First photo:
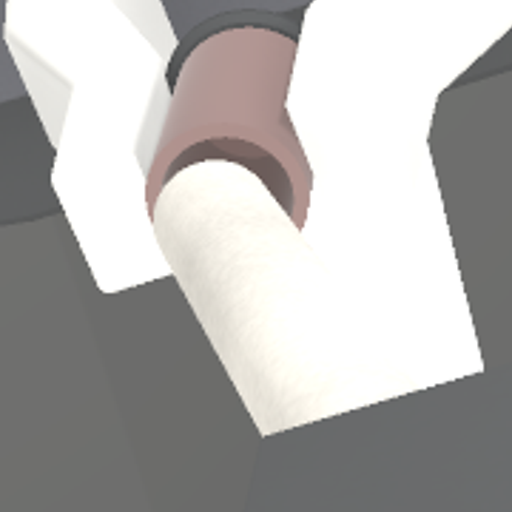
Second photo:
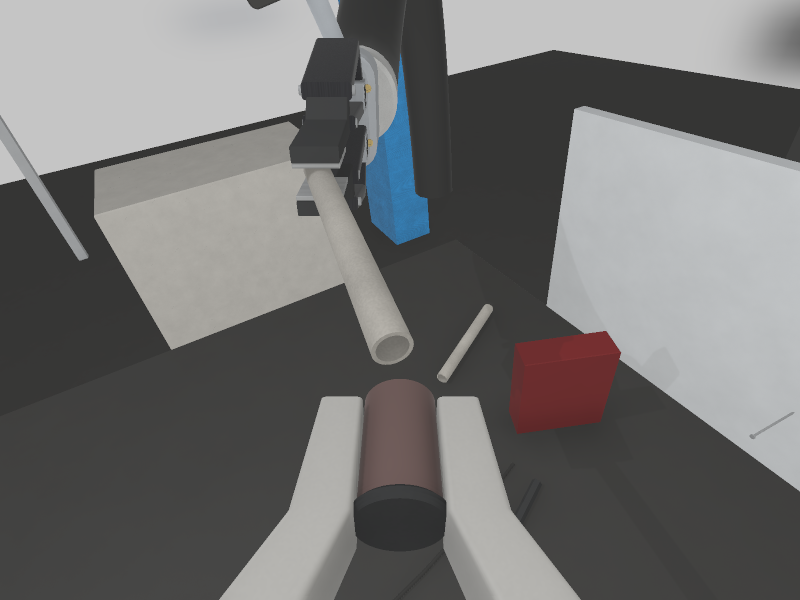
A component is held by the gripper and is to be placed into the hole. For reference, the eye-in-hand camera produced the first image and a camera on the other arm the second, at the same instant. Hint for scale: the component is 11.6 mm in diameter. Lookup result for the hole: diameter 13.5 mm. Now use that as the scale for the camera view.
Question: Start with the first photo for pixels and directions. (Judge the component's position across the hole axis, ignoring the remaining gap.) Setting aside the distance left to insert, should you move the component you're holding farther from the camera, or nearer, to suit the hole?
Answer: Farther
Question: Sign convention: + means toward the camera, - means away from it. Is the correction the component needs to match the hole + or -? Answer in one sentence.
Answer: The correction is -.
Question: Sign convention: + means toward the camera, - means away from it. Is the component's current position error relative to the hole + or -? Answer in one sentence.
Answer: The error is +.
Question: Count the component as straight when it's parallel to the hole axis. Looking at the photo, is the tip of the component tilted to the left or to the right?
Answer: To the left.
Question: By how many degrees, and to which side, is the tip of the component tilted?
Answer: 12° to the left
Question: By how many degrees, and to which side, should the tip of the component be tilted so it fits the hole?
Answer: 12° to the right
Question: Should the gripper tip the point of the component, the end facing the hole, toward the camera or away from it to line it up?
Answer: Toward the camera
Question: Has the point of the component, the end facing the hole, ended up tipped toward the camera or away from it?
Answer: Away from it
